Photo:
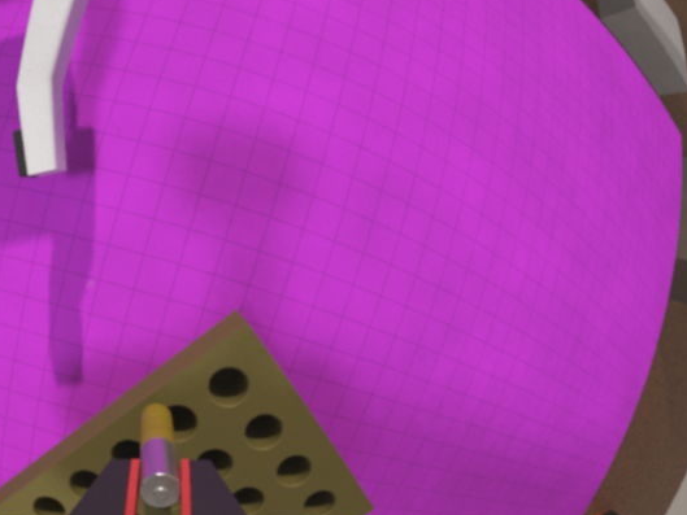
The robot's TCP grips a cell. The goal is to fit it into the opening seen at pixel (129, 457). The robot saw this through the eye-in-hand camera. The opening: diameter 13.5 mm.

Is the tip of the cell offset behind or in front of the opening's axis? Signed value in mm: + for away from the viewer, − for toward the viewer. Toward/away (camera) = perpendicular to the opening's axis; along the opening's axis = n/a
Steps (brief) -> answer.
Tip at (156, 417), opening at (129, 457)
Gap along the axis ≈ 0.5 mm
Pushed straight in, it lands at (156, 416)
Its miss has a component of 44.2 px toward the viewer
Scale that way ≈ 2.49 px/mm
Offset = 44.2 / 2.49 = 17.8 mm
=> -17.8
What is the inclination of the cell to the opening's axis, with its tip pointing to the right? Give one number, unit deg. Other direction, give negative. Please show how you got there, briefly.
Tip at (156, 417)
30 mm back along its center line: (158, 462)
If it were straight, that would be at (151, 462)
The difference has a component of 7.4 px to the right
At about 3.64 px/mm, that's 7.4 / 3.64 = 2.0 mm
Its tail end leans asin(2.0 / 30) = 4° that way, so its tip points to the left
=> -4
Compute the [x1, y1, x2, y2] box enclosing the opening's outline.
[111, 440, 148, 472]
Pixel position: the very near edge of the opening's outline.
(131, 441)
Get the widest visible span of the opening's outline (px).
37
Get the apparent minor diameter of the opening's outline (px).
31
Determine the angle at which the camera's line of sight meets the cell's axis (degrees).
25
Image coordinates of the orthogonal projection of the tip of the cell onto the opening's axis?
(129, 457)
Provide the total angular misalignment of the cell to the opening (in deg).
4
